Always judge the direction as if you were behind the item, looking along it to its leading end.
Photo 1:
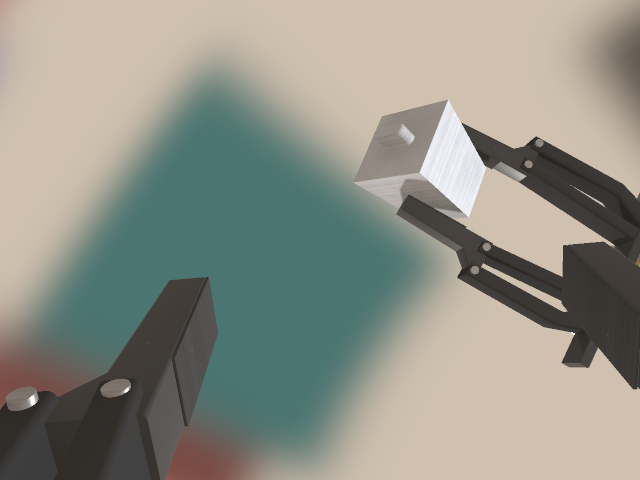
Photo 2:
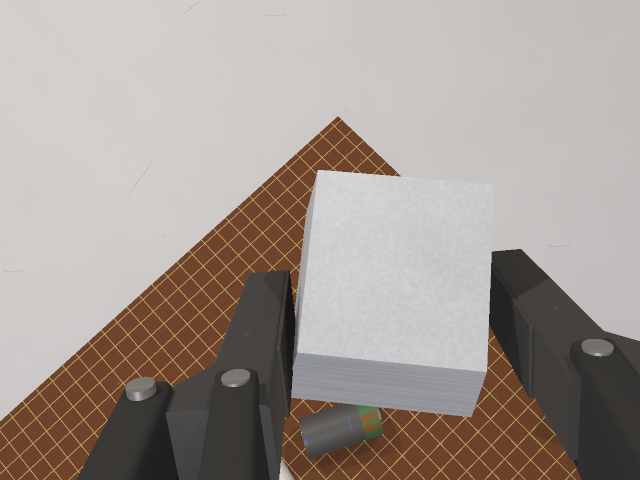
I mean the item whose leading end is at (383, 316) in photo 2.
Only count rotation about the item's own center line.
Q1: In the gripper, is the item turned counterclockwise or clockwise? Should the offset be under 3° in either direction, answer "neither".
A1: Clockwise
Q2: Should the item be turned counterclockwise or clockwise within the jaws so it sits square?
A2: Counterclockwise
